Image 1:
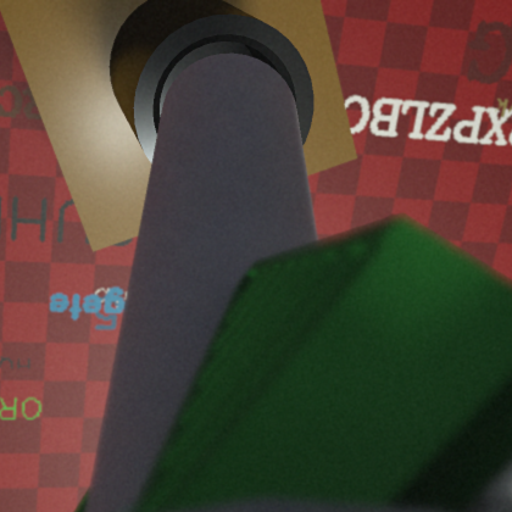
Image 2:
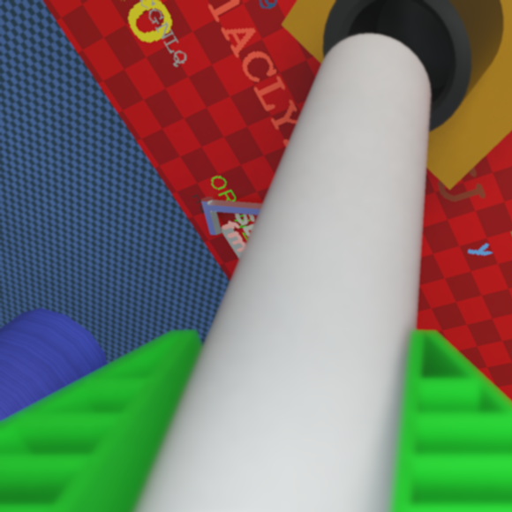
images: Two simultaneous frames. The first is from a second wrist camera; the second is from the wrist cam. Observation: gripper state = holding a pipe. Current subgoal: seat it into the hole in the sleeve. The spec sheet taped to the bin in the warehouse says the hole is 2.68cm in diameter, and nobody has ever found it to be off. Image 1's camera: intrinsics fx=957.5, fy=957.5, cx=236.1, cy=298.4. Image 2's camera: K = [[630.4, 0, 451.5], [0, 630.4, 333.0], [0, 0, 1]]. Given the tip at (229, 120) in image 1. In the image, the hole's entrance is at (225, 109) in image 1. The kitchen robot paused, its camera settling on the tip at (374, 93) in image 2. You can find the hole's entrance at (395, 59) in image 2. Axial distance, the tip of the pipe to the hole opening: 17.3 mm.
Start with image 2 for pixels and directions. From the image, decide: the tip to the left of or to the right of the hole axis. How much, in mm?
0.0 mm
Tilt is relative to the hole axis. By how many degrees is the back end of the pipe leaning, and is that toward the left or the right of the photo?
13°, toward the right.
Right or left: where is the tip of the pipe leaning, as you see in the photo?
left
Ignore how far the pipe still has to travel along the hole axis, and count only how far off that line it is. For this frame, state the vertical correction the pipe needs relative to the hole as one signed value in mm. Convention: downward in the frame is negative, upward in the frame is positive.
+3.5 mm
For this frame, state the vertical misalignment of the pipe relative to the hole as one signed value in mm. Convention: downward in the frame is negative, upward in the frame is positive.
-3.5 mm
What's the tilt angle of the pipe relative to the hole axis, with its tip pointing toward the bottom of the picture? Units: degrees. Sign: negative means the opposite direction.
-7
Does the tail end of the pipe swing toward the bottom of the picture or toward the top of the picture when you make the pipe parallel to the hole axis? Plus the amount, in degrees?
Up, 7°
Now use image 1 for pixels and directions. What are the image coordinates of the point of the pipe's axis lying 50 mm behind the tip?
(227, 244)
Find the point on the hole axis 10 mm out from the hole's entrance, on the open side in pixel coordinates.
(236, 120)
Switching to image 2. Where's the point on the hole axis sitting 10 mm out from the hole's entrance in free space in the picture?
(383, 69)
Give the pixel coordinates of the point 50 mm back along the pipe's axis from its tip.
(346, 212)
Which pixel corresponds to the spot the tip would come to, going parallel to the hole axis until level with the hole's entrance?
(396, 74)
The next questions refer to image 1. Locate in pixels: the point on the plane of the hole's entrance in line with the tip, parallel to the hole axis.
(211, 101)
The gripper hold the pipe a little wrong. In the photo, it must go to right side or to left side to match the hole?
Right side
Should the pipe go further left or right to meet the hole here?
right
